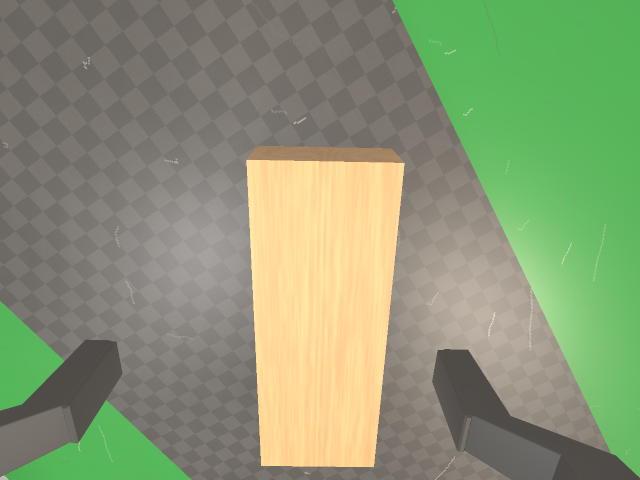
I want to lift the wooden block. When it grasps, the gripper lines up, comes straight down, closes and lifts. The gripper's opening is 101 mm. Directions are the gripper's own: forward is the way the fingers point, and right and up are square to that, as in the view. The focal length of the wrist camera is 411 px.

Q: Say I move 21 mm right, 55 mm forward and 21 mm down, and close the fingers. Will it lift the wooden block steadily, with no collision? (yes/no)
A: yes

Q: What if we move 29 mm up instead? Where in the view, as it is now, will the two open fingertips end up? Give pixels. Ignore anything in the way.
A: (105, 277) and (448, 287)

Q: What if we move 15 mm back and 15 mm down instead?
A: (106, 429) and (439, 437)

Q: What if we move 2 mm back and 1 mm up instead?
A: (116, 357) and (435, 365)

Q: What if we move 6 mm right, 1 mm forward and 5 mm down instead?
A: (142, 368) and (449, 376)

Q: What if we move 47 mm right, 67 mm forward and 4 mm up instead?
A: (283, 259) and (497, 266)

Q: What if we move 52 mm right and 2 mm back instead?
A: (282, 364) and (595, 372)

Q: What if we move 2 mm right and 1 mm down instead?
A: (126, 360) and (439, 368)
